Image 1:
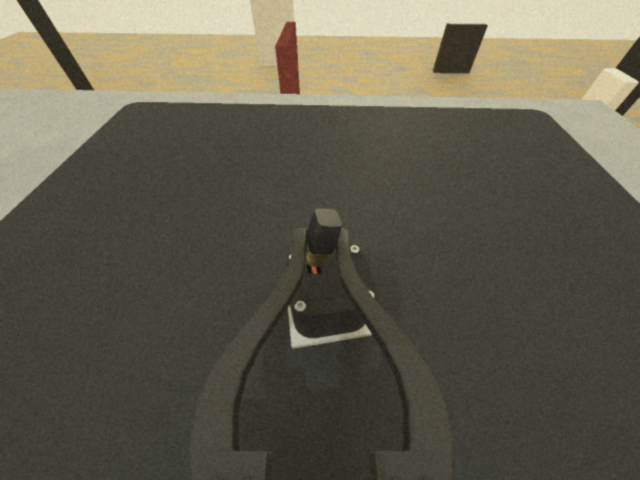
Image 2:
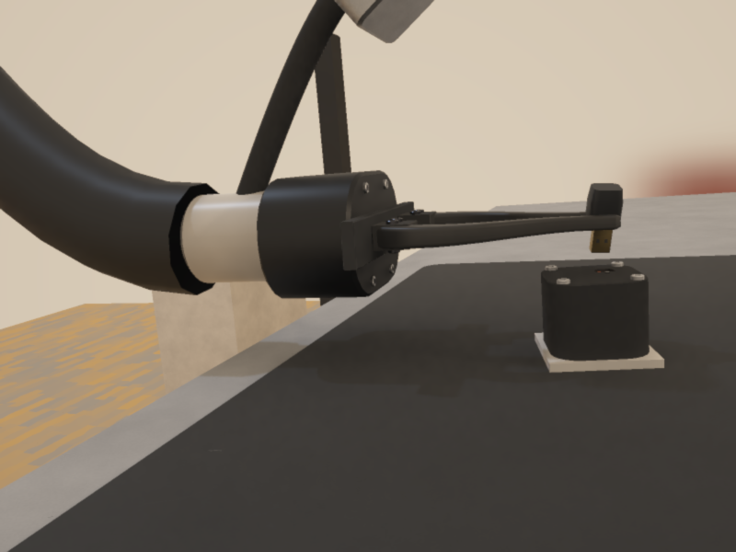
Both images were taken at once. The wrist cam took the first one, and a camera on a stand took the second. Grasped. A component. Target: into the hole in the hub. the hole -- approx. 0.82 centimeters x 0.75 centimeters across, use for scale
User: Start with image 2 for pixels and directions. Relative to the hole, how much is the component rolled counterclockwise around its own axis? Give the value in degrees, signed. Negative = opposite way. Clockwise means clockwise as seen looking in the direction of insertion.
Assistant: 1
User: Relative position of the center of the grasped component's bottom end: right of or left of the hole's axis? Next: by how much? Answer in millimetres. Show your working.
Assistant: Tip at (598, 250), hole at (604, 270)
Gap along the axis ≈ 9.3 mm
Pushed straight in, it lands at (599, 270)
Its miss has a component of 4.9 px left
Scale that way ≈ 2.36 px/mm
Offset = 4.9 / 2.36 = 2.1 mm
=> 2.1 mm left
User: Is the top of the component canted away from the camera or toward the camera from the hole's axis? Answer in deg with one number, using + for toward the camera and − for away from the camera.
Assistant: 13
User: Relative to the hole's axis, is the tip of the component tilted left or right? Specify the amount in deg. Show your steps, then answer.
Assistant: Tip at (598, 250)
20 mm back along its center line: (604, 207)
If it were straight, that would be at (597, 205)
The difference has a component of 6.6 px right
At about 2.42 px/mm, that's 6.6 / 2.42 = 2.7 mm
Its top leans asin(2.7 / 20) = 8° that way, so its tip points left
=> 8° left
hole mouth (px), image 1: (314, 267)
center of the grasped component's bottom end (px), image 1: (314, 261)
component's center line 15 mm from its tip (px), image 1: (320, 240)
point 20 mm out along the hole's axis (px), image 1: (313, 245)
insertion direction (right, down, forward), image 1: [0.00, 0.62, 0.79]
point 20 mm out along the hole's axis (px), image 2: (602, 225)
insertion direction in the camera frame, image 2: [0.08, 0.98, 0.16]
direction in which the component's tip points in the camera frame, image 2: [0.02, 0.91, 0.41]
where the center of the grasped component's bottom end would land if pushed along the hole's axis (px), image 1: (314, 271)
